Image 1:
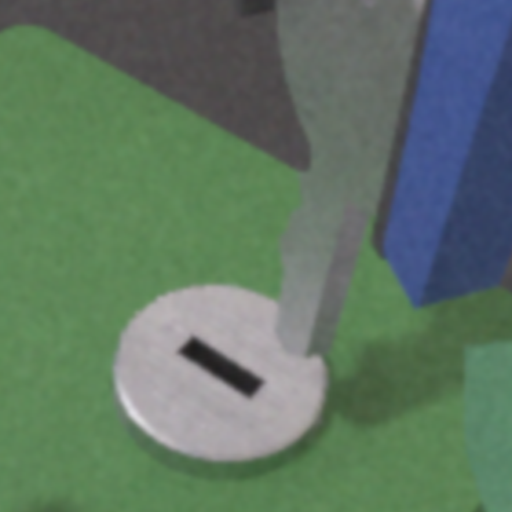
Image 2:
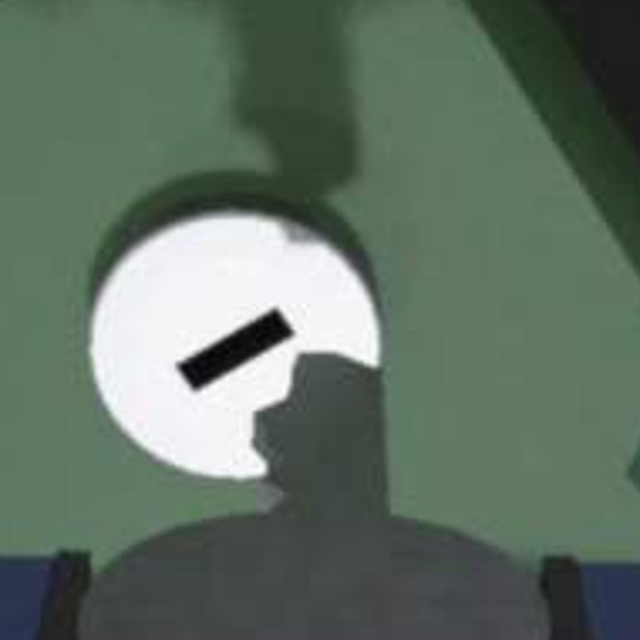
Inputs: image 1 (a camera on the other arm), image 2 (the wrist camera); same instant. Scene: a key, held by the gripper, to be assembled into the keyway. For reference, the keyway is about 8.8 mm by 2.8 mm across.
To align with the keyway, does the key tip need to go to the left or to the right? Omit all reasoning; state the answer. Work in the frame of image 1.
Left
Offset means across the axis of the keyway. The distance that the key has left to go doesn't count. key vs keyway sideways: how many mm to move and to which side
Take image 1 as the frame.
6 mm, left
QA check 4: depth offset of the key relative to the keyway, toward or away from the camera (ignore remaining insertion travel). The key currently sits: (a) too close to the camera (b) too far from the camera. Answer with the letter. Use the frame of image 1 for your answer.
a
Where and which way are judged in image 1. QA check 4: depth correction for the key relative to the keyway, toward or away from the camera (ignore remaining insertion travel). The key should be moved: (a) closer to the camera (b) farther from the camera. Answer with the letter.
b
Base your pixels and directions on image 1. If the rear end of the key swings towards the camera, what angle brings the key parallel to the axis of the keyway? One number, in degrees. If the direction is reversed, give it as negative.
1
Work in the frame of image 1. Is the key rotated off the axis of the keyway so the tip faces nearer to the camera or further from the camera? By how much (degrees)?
Nearer, 1°
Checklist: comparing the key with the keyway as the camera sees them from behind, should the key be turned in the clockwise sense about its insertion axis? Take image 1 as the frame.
No
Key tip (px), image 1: (292, 338)
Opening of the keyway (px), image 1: (220, 367)
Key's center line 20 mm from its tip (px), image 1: (330, 194)
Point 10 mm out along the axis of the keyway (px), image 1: (230, 304)
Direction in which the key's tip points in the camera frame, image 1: [-0.05, 0.67, 0.74]
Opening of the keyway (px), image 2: (235, 349)
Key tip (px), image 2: (316, 367)
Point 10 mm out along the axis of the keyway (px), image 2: (229, 413)
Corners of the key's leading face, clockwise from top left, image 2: (297, 349), (336, 349), (335, 384), (297, 384)
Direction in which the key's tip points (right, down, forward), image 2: [-0.05, -0.32, 0.94]
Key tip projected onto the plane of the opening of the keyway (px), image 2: (318, 302)
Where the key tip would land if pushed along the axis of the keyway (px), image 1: (279, 404)
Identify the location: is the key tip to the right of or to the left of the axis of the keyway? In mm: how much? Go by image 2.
Right, 6 mm
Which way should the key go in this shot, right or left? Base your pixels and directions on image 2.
It should go left.
